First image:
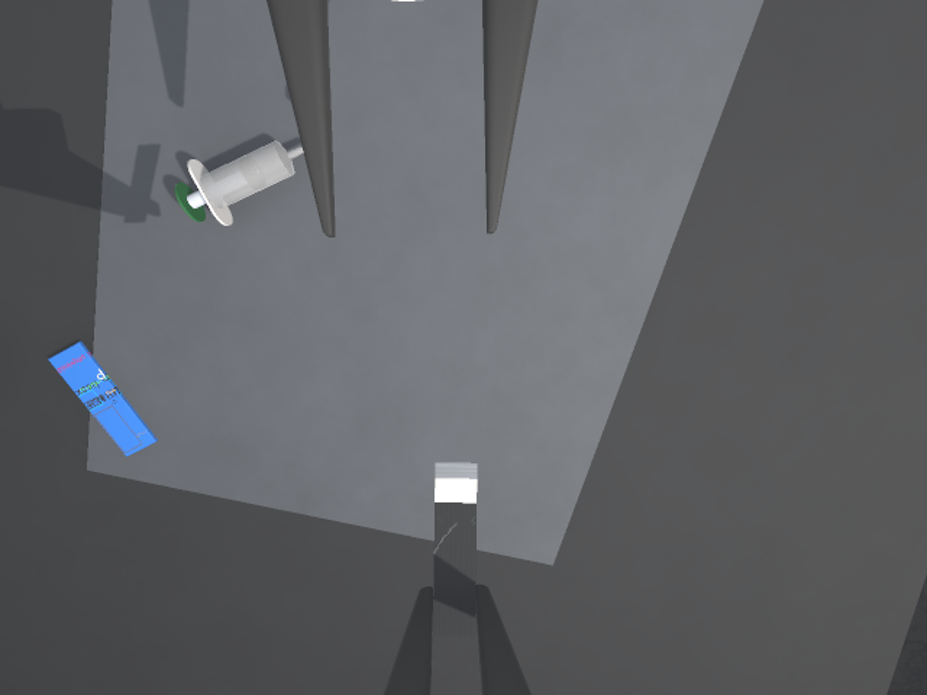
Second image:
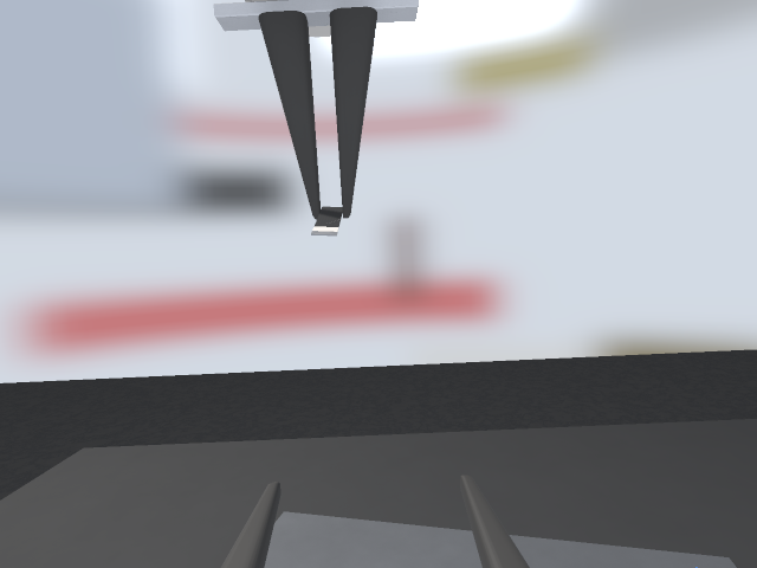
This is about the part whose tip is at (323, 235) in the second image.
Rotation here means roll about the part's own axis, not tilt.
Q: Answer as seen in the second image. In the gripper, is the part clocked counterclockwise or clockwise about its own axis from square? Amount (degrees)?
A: Clockwise, 5.2°
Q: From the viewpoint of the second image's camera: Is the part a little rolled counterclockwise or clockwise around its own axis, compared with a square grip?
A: Clockwise
